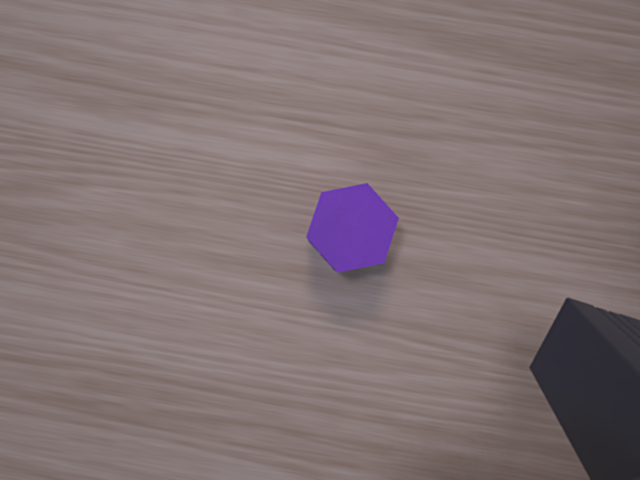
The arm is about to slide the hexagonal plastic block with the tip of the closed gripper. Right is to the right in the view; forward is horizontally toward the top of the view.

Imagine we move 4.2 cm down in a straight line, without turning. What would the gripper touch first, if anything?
Nothing
